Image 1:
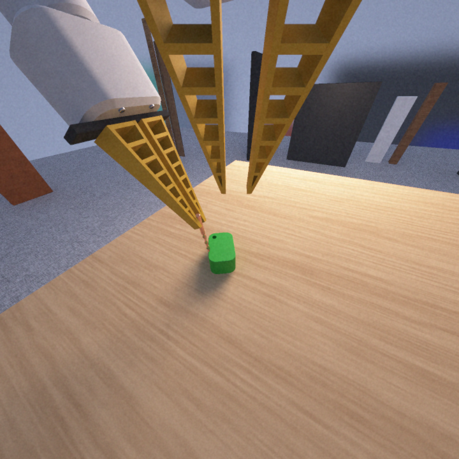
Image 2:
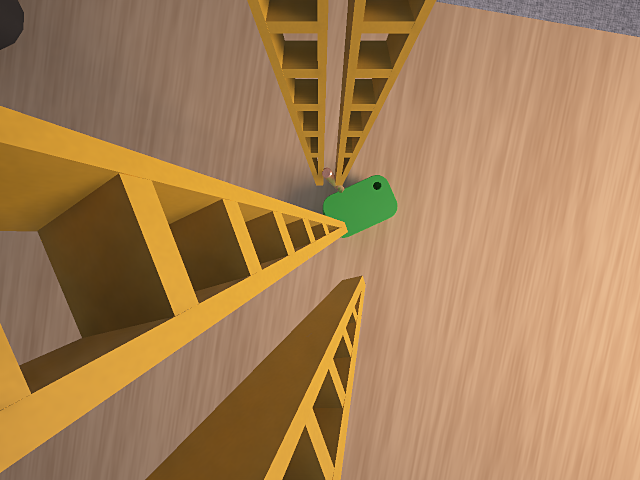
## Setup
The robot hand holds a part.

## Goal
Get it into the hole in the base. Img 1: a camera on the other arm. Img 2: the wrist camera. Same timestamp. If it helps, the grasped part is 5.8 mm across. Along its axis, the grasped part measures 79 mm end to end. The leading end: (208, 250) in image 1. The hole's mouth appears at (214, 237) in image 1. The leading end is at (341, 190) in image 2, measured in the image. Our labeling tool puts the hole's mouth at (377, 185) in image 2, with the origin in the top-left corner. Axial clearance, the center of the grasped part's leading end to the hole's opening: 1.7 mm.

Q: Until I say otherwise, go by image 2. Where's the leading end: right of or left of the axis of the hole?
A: left

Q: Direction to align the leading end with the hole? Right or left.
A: right
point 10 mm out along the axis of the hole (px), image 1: (213, 232)
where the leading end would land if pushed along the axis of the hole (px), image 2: (341, 190)
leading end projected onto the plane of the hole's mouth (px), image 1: (208, 251)
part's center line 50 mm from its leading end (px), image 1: (202, 230)
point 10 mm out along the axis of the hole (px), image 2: (379, 183)

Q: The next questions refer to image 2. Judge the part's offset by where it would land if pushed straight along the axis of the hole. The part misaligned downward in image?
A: Yes
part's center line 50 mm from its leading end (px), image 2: (333, 180)

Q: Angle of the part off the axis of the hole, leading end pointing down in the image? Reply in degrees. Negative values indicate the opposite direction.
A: -1.3
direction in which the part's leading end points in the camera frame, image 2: [0.20, -0.06, 0.98]
